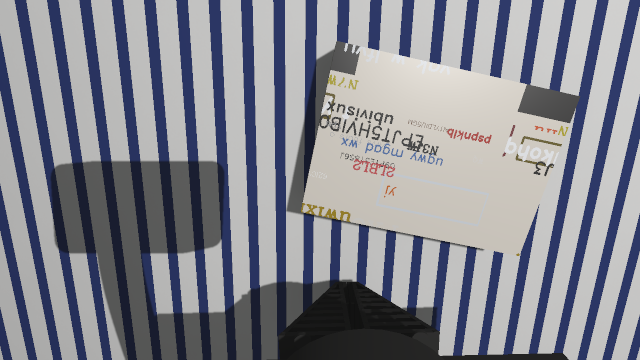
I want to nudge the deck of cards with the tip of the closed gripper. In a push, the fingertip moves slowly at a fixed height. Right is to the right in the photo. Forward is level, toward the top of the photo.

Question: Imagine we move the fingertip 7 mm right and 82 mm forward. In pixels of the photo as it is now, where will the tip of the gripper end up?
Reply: (366, 117)

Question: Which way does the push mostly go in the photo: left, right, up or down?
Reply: up

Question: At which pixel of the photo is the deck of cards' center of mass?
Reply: (427, 152)

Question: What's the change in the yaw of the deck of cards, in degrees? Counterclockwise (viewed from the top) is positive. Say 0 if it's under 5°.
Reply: -44
